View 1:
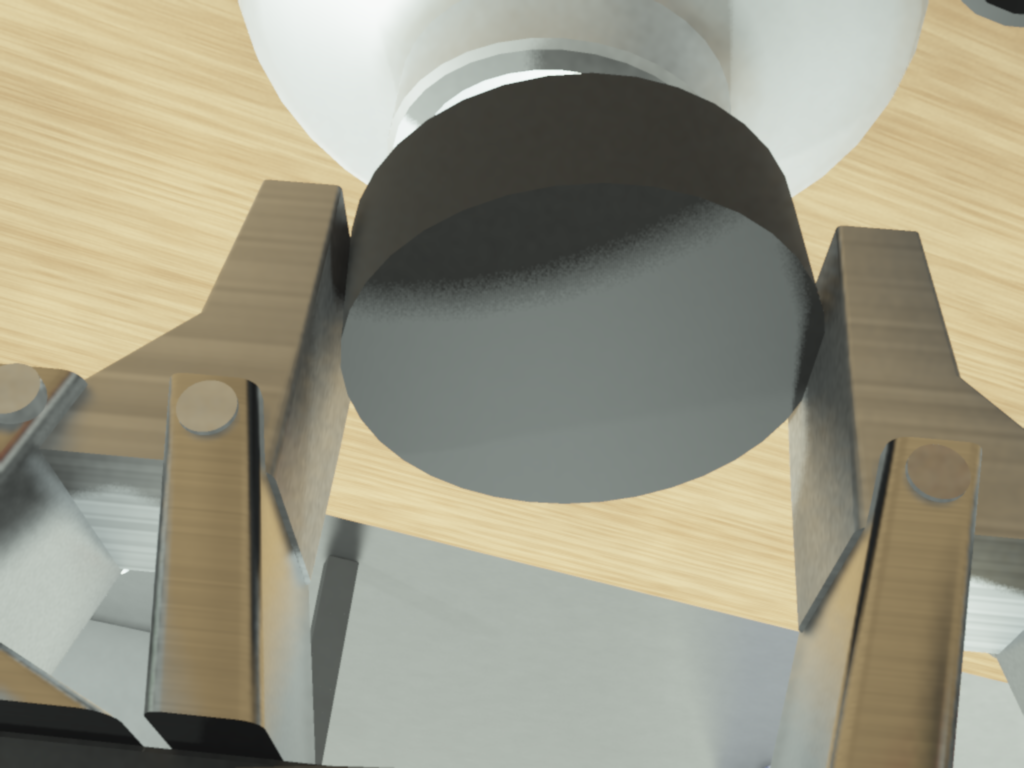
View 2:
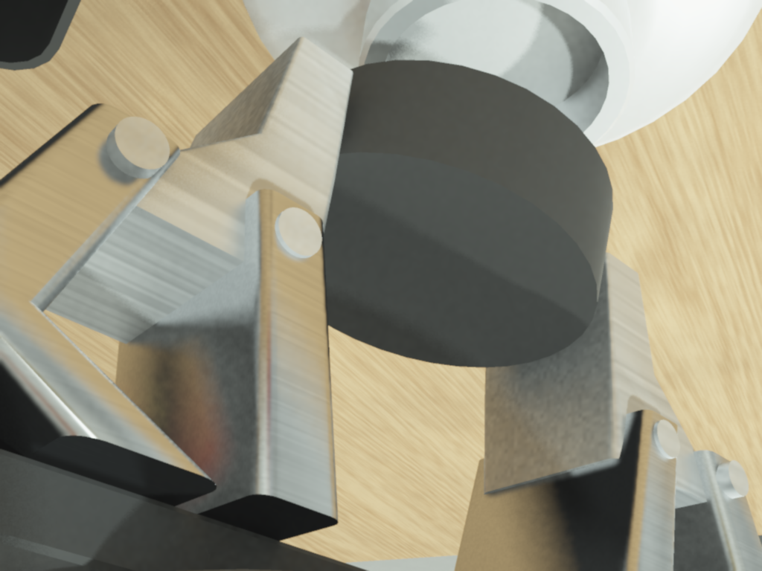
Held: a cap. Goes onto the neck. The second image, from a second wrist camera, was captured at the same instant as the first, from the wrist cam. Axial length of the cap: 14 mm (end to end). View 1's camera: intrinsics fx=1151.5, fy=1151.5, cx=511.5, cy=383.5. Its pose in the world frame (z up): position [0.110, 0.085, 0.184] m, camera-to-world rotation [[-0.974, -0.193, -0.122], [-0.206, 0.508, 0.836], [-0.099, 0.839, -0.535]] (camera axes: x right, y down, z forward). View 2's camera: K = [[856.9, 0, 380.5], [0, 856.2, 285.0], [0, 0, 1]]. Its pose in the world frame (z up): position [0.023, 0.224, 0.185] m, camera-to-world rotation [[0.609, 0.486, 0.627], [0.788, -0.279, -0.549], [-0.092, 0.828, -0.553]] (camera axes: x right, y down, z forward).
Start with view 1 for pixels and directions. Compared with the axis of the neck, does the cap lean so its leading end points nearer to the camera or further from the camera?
Further
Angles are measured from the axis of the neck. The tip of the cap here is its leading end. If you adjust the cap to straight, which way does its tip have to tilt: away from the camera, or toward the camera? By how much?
Toward the camera, 8 degrees
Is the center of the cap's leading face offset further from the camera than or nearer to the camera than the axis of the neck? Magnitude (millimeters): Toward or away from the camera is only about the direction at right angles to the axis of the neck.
6.0 mm nearer
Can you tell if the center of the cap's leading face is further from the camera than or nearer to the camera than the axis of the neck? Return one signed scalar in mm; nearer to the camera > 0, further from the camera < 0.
6.0
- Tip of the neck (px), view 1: [556, 178]
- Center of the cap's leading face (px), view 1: [572, 257]
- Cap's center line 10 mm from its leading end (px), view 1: [578, 332]
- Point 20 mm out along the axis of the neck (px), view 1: [540, 325]
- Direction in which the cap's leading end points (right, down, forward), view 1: [-0.03, -0.77, 0.64]
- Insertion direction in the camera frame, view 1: [0.10, -0.84, 0.53]
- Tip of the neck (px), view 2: [493, 89]
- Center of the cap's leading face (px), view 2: [443, 187]
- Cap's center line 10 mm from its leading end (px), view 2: [425, 247]
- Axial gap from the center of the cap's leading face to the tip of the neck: 15.8 mm
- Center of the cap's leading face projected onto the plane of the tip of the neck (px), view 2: [449, 102]
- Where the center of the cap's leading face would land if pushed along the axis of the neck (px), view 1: [582, 141]
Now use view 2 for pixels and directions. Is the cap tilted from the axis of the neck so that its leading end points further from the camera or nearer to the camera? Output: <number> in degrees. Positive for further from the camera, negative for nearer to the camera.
-1
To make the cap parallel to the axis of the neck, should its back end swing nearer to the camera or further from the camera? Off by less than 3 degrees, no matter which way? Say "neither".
neither
